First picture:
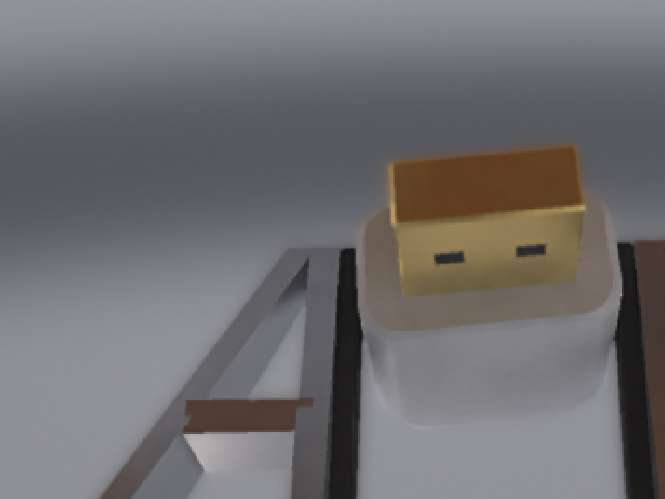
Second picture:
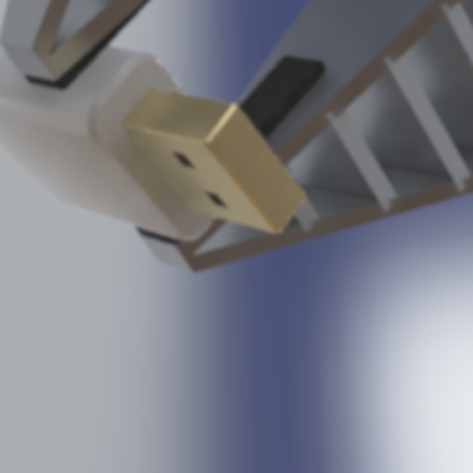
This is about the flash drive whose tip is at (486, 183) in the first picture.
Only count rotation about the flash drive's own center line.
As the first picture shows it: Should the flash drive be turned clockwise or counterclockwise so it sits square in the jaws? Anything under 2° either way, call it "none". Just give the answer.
Clockwise
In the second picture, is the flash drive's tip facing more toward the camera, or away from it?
Toward
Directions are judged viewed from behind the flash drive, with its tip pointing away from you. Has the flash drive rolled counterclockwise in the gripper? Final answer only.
No
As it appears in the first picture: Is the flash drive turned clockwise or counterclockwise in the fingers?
Counterclockwise
